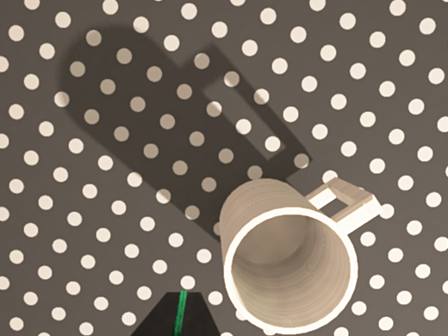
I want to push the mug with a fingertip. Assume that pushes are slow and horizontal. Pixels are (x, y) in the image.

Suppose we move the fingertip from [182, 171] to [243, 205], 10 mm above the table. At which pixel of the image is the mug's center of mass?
[280, 235]

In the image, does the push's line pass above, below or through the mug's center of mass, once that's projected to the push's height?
Through it

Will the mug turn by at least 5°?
No
